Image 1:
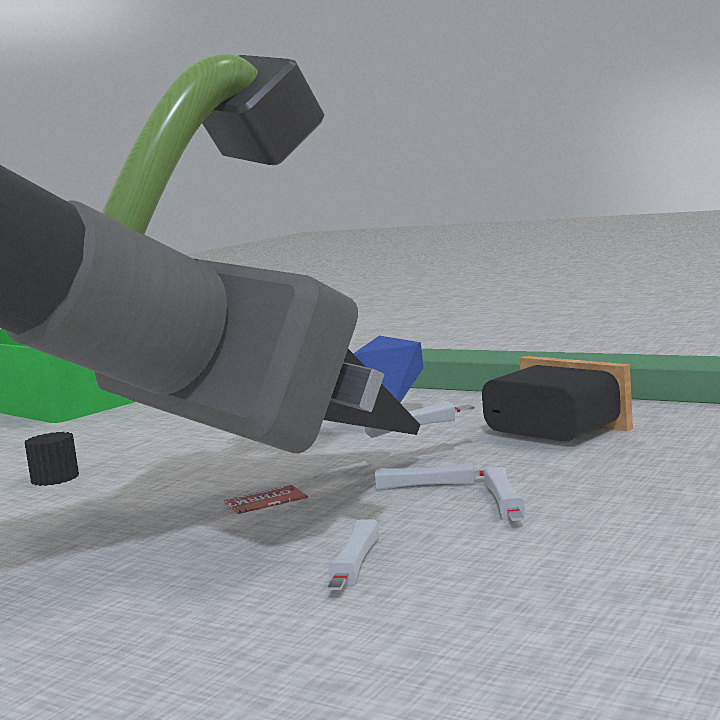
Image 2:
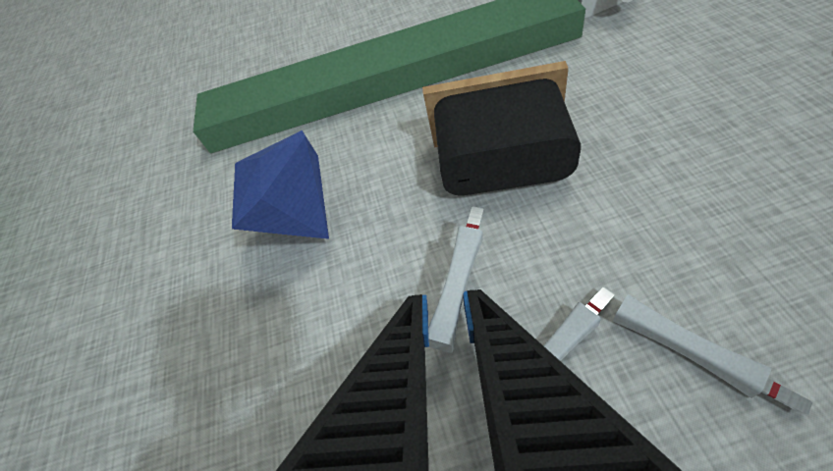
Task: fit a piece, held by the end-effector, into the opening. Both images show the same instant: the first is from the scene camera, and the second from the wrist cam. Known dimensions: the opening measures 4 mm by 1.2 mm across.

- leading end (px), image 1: (472, 406)
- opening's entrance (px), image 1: (496, 411)
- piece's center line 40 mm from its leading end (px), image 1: (381, 424)
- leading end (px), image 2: (477, 208)
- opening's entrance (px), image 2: (463, 180)
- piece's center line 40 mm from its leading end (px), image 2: (443, 326)
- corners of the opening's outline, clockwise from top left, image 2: (458, 180), (469, 178), (469, 180), (458, 182)
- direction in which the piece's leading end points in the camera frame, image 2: [0.30, -0.81, 0.51]
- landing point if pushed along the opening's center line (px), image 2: (470, 166)
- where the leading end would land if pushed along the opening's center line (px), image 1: (500, 396)

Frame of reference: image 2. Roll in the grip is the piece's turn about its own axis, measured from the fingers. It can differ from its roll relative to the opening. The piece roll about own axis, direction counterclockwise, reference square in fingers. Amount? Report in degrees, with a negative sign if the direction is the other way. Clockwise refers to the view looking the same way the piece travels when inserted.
0

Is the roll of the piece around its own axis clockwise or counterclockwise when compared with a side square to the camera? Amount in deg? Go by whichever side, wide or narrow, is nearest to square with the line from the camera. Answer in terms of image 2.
Hard to tell from this view: probably between 13 deg clockwise and 20 deg counterclockwise. A closer look or another angle would help.

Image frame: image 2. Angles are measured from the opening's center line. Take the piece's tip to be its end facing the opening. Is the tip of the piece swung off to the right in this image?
Yes.

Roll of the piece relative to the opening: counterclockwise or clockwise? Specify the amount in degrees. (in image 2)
clockwise, 5 deg

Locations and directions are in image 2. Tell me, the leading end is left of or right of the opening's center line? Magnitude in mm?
right, 3.1 mm

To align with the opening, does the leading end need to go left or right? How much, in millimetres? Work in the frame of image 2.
left, 3.1 mm

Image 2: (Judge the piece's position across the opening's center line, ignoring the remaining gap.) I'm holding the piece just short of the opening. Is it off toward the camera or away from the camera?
It's off toward the camera.
